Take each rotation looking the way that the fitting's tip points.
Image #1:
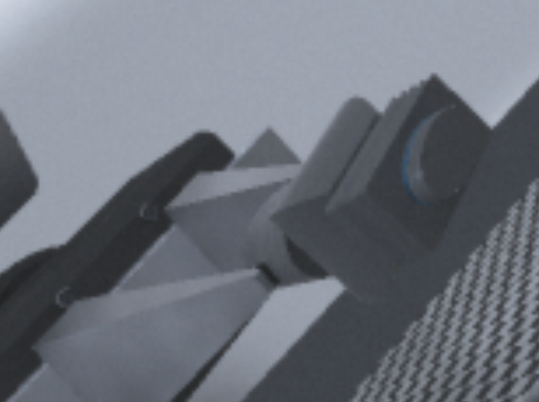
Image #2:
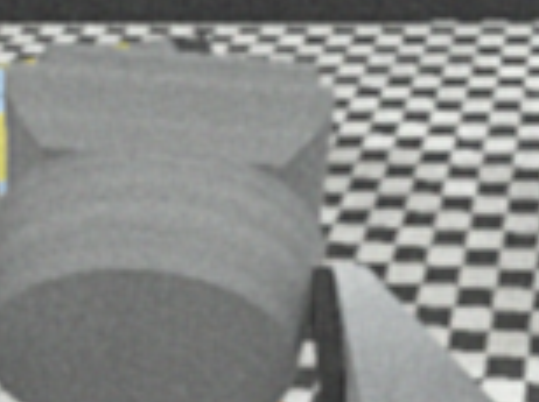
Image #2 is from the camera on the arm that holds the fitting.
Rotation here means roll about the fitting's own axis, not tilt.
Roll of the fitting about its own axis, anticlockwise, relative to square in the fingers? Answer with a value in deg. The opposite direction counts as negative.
-7

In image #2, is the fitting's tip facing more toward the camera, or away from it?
away
